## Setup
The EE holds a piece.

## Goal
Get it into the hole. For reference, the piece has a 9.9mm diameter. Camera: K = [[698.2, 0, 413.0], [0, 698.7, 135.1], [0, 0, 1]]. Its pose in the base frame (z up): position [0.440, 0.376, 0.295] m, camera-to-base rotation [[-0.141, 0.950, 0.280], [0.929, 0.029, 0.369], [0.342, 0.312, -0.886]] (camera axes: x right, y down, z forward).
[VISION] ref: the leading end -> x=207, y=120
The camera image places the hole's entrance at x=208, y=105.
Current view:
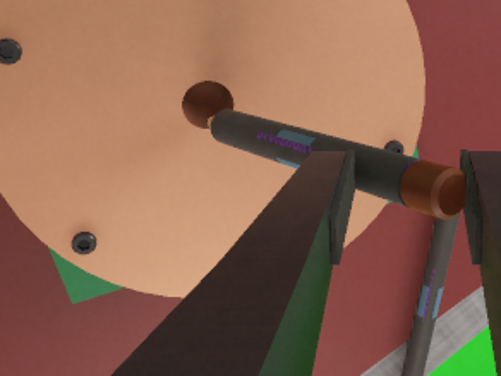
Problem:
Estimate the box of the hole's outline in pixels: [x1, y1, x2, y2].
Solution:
[182, 81, 233, 128]
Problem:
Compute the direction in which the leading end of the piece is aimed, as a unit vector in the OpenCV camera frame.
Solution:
[-0.66, -0.15, 0.74]
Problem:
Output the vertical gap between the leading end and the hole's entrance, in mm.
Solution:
2
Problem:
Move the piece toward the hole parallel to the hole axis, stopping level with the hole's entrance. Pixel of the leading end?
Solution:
x=206, y=118
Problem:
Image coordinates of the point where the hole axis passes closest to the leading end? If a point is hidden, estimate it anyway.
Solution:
x=208, y=106
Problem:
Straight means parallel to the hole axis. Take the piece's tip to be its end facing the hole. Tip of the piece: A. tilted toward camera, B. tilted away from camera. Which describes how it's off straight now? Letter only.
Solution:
B
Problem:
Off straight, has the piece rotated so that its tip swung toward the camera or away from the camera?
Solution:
Away from the camera
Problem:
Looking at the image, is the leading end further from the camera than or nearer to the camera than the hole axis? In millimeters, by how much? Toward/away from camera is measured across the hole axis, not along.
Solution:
4 mm further
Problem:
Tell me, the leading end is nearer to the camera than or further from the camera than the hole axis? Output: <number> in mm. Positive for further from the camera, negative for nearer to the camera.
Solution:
4
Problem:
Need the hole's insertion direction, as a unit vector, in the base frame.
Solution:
[0.00, 0.00, -1.00]
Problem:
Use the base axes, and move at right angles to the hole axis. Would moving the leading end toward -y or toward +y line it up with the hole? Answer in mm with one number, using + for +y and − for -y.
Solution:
0
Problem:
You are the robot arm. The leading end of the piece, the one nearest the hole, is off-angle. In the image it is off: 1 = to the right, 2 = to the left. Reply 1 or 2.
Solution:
2
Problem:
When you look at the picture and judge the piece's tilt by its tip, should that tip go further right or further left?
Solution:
The tip should go further right.
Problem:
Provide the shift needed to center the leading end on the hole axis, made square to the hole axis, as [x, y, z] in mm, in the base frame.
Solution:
[-4.2, 0.2, 0.0]
